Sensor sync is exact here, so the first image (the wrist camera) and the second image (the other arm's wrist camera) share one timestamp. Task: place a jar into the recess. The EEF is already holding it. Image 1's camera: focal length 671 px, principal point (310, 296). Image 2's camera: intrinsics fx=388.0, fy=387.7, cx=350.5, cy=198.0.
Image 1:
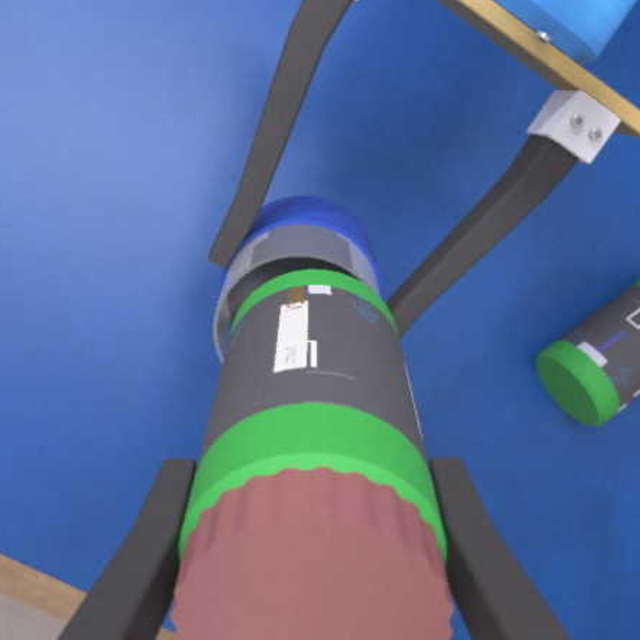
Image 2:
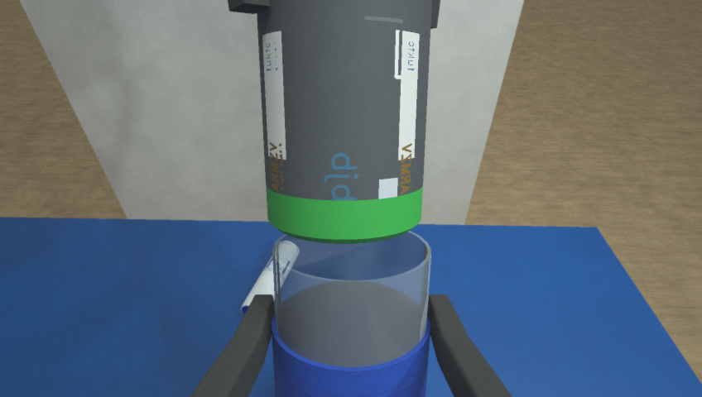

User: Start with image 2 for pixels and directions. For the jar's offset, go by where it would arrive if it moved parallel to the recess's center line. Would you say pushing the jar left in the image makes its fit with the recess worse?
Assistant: Yes
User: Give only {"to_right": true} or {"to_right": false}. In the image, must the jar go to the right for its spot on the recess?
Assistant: {"to_right": true}
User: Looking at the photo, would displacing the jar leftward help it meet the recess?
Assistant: No
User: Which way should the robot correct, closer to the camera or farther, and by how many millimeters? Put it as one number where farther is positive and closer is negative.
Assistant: +5 mm
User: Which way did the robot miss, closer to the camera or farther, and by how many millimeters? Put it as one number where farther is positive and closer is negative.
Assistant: -5 mm
